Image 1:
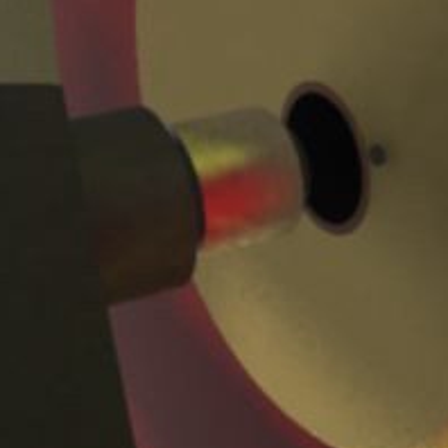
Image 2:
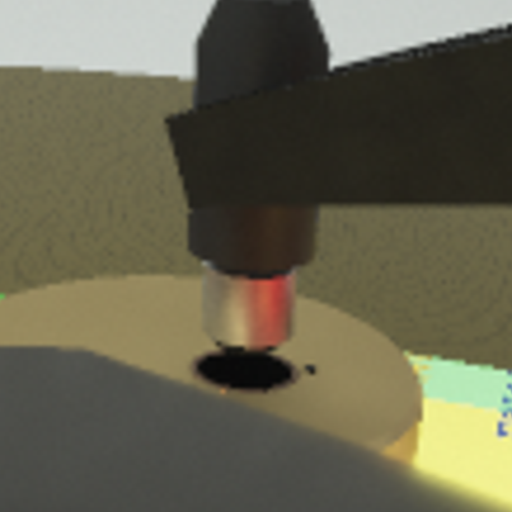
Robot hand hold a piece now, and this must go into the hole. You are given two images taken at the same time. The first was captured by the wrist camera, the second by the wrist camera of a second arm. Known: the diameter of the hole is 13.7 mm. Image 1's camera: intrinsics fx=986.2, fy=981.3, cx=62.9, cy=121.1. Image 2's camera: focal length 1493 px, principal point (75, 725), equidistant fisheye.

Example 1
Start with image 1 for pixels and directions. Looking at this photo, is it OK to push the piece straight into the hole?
Yes. It's lined up and straight, so push it straight in.
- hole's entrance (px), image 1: (322, 158)
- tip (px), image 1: (284, 166)
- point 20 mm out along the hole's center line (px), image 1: (138, 200)
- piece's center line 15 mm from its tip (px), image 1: (145, 198)
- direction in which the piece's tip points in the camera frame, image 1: [0.94, -0.19, 0.29]
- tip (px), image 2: (246, 342)
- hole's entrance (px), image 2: (244, 370)
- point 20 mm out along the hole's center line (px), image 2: (252, 237)
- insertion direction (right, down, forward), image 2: [-0.01, 0.80, 0.60]
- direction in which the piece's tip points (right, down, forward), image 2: [-0.01, 0.80, 0.60]
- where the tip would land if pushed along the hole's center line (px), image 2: (244, 369)
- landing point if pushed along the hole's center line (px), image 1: (321, 158)
